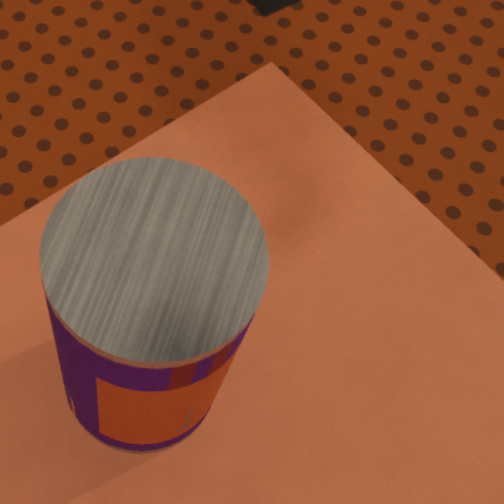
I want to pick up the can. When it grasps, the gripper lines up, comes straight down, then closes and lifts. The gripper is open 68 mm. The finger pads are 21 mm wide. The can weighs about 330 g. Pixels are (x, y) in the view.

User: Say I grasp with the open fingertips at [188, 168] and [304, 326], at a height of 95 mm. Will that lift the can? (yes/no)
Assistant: no
